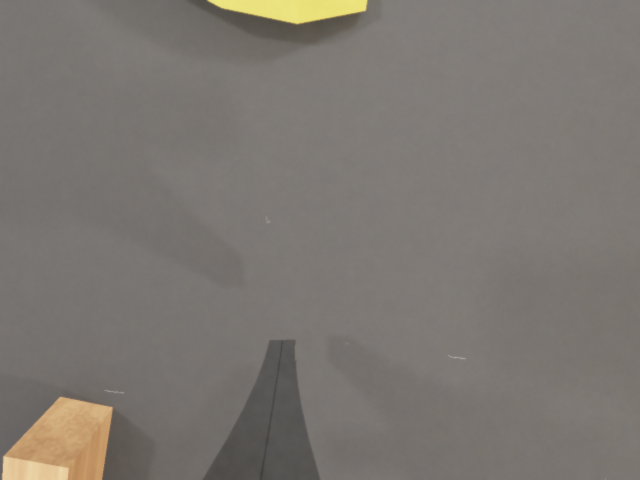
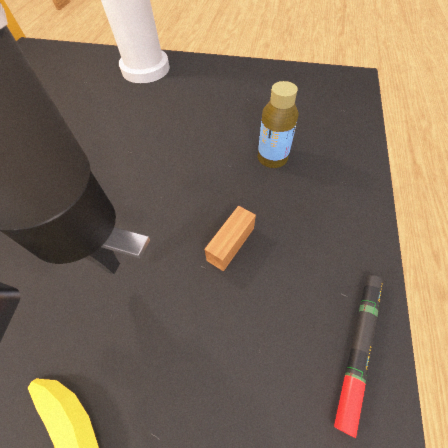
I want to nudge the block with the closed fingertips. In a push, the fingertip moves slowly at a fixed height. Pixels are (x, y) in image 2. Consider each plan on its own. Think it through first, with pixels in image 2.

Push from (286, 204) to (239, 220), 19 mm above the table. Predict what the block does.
Center of mass: (231, 238)
Looking along the push, its line passes 17 mm right of the center of mass.
Pushing on the right turns it counterclockwise.
Answer: It slides, and turns counterclockwise by about 15° (seen from above).

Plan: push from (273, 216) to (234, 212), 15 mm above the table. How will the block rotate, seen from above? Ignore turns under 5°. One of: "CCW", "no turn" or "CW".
Center of mass: (231, 238)
Looking along the push, its line passes 34 mm right of the center of mass.
Pushing on the right turns it counterclockwise.
Answer: CCW

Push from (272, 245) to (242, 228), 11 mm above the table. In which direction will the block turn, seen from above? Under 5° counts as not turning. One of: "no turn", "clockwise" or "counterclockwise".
Center of mass: (231, 238)
Looking along the push, its line passes 19 mm right of the center of mass.
Pushing on the right turns it counterclockwise.
Answer: counterclockwise

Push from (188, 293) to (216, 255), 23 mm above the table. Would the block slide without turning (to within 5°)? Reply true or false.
Center of mass: (231, 238)
The line of the push goes through the center of mass.
That leaves almost no lever to turn it.
Answer: true

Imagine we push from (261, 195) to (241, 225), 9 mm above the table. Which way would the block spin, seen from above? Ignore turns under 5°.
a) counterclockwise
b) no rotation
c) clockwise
Center of mass: (231, 238)
The line of the push goes through the center of mass.
That leaves almost no lever to turn it.
Answer: b

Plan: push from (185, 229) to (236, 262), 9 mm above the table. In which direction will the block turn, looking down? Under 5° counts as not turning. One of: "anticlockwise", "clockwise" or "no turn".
Center of mass: (231, 238)
Looking along the push, its line passes 19 mm right of the center of mass.
Pushing on the right turns it counterclockwise.
Answer: anticlockwise

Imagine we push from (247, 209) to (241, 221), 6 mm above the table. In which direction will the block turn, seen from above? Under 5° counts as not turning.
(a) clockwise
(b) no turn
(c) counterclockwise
Center of mass: (231, 238)
The line of the push goes through the center of mass.
That leaves almost no lever to turn it.
Answer: b

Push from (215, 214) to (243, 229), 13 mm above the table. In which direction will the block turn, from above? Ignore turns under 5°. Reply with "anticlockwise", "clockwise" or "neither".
Center of mass: (231, 238)
Looking along the push, its line passes 18 mm left of the center of mass.
Pushing on the left turns it clockwise.
Answer: clockwise
